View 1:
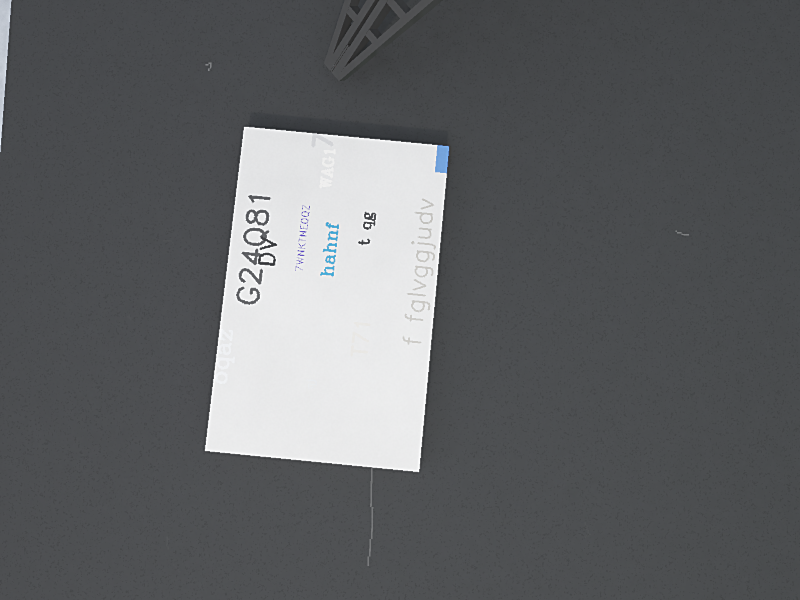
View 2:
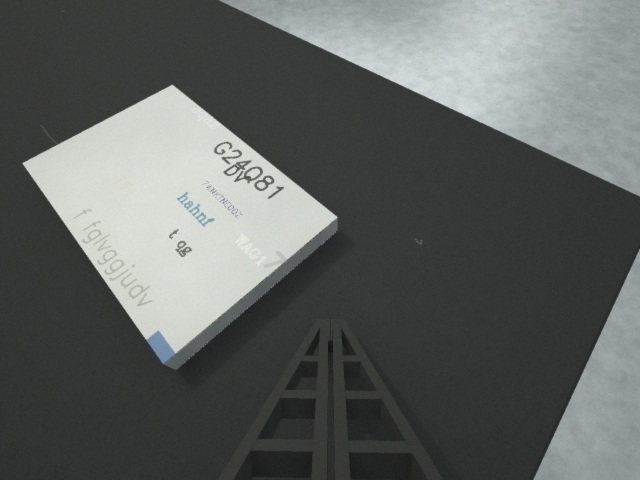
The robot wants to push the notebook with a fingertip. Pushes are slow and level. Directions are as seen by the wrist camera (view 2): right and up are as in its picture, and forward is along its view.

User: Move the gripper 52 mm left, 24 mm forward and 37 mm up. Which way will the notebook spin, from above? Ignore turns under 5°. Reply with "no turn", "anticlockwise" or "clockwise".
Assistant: no turn
